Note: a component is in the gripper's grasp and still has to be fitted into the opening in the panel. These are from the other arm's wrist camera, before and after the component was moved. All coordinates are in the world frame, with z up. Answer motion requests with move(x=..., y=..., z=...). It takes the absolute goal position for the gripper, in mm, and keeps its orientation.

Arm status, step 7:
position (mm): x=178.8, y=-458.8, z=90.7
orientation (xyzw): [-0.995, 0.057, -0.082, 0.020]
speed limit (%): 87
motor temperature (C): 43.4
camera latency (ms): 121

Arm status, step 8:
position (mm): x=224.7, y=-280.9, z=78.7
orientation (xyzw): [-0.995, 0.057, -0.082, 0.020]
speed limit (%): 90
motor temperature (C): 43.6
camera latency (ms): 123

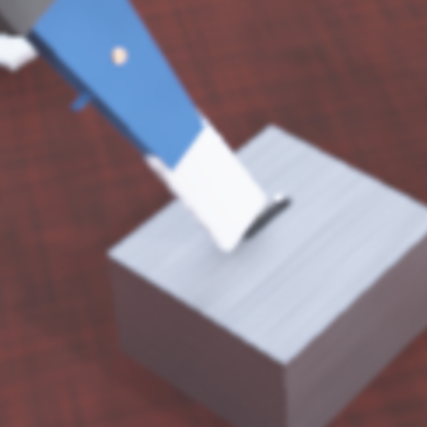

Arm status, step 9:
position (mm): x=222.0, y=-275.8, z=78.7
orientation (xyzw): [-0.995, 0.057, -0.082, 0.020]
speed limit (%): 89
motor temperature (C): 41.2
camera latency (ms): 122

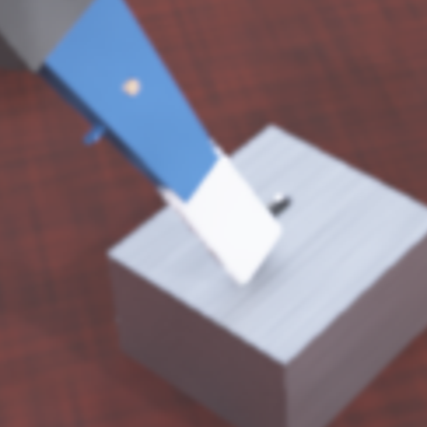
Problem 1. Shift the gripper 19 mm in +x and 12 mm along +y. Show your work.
Now at x=222.0, y=-275.8, z=78.7
Move by x=19.0, y=12.0, z=0.0
x: 222.0 + 19.0 = 241.0
y: -275.8 + 12.0 = -263.8
z: 78.7 + 0.0 = 78.7
Answer: move(x=241.0, y=-263.8, z=78.7)
